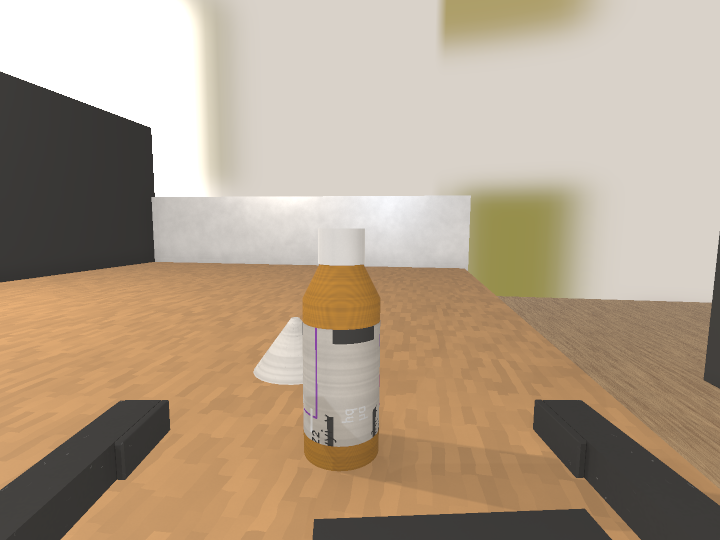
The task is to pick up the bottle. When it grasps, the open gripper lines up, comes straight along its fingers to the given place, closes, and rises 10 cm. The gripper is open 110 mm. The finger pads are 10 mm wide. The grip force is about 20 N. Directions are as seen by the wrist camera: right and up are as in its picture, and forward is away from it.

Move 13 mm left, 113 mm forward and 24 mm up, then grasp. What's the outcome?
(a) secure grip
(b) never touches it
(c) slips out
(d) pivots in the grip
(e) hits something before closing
a

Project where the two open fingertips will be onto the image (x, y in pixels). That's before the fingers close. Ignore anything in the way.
(242, 303) and (426, 303)

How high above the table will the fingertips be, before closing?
94 mm

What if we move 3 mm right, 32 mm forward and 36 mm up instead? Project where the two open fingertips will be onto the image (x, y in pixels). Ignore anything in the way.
(219, 288) and (505, 289)

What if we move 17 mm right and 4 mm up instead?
(226, 403) and (588, 402)

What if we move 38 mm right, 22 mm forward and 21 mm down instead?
(307, 449) and (610, 448)

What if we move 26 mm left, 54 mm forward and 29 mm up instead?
(170, 302) and (420, 303)

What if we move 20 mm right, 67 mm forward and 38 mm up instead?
(281, 281) and (511, 282)

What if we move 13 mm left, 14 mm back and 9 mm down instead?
(94, 467) and (507, 465)
